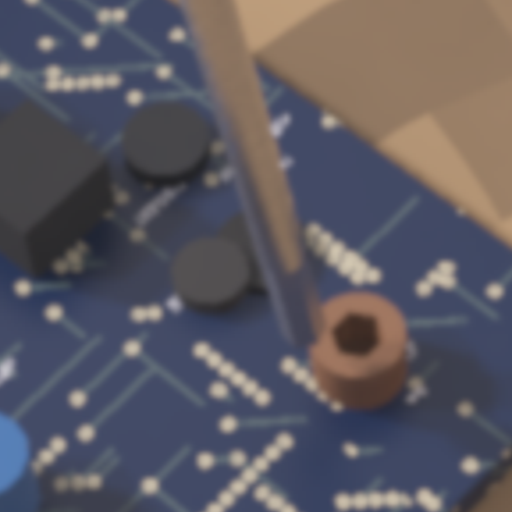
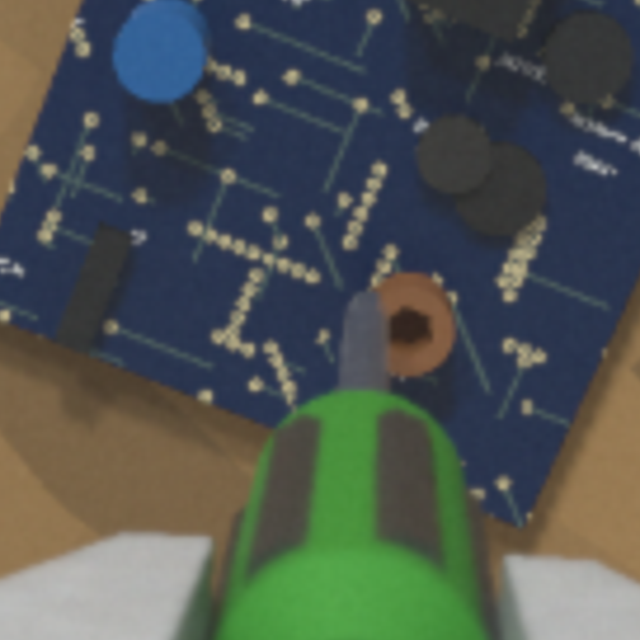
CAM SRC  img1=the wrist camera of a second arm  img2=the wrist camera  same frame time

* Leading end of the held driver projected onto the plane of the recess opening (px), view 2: [367, 297]
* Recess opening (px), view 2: [408, 331]
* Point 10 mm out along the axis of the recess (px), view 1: [352, 263]

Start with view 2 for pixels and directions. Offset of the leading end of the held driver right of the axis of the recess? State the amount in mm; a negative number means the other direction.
-3.2

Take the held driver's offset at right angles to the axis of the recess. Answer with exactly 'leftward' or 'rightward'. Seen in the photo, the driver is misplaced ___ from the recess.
leftward

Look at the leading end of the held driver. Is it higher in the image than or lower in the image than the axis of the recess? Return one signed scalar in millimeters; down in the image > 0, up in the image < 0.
-2.7

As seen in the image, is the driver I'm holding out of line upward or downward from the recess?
upward
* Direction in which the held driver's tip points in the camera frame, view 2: [0.05, -0.20, 0.98]
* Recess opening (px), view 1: [357, 334]
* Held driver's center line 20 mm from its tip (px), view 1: [257, 169]

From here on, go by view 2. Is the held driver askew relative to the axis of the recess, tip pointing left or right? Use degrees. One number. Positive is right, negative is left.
-0.5

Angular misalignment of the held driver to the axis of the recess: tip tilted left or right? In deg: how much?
0.5° left

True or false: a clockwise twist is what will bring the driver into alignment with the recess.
True

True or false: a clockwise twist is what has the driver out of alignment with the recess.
False
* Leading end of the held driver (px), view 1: [305, 332]
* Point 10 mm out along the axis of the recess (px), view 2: [407, 365]

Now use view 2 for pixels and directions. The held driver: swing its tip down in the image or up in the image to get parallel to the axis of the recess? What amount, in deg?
7.0° up

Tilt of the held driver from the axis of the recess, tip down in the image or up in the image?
Down
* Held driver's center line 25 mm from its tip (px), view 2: [364, 356]
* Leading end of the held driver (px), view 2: [366, 310]
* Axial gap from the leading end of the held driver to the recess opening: 4.1 mm
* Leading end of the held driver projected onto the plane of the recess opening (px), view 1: [308, 360]

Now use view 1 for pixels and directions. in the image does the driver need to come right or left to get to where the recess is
right

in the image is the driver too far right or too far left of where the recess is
too far left
